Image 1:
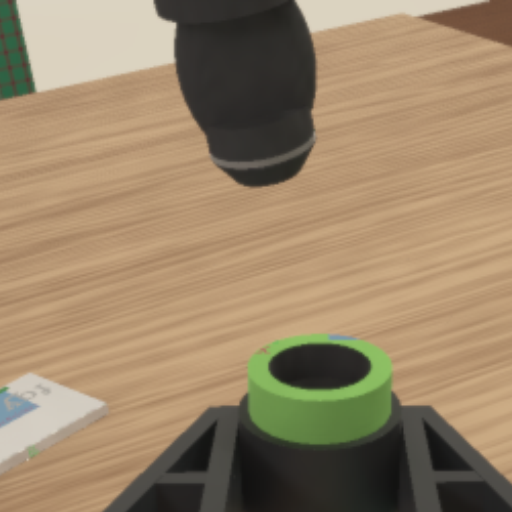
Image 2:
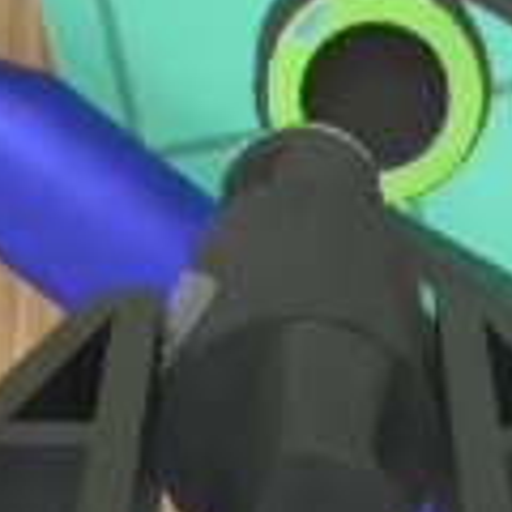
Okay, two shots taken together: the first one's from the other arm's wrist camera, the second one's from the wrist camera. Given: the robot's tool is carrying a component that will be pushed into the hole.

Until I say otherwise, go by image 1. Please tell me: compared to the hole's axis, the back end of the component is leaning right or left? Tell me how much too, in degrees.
left, 10 deg
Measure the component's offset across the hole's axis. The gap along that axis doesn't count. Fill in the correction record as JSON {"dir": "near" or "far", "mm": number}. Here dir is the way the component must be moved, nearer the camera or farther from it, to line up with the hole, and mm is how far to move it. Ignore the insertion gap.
{"dir": "near", "mm": 4}
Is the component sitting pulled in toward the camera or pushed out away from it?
Pushed out away from the camera, 4 mm.
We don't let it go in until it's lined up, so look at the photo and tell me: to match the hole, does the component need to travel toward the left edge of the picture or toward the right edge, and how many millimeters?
Toward the right edge, 6 mm
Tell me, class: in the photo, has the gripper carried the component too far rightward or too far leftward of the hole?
It has carried it too far leftward.
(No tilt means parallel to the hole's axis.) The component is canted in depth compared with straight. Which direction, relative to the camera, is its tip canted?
Away from the camera
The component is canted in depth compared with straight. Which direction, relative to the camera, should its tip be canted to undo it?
Toward the camera
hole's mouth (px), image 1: (319, 365)
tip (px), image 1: (268, 172)
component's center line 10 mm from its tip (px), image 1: (252, 95)
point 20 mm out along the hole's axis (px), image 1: (319, 224)
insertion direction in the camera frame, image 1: [0.00, 0.84, 0.55]
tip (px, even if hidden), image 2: (301, 185)
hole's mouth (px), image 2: (375, 97)
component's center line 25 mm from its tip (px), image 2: (300, 308)
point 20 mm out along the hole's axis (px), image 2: (383, 133)
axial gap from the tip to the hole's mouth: 25 mm
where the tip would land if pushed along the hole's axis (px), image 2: (299, 134)
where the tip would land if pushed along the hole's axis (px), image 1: (273, 351)
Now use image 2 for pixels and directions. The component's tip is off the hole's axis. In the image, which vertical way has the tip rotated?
Up
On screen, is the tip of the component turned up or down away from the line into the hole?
up
